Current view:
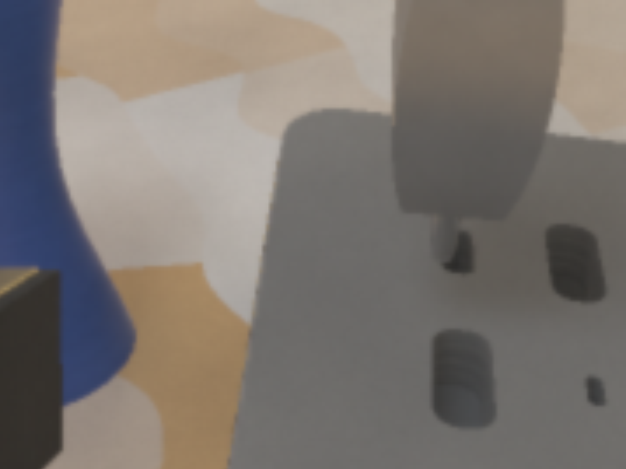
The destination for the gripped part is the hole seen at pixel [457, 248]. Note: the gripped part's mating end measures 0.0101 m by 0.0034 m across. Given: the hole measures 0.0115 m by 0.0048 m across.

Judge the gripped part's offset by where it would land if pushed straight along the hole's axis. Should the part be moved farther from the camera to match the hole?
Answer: Yes
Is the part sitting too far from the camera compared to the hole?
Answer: No
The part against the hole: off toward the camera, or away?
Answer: toward the camera
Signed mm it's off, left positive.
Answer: 2.5 mm
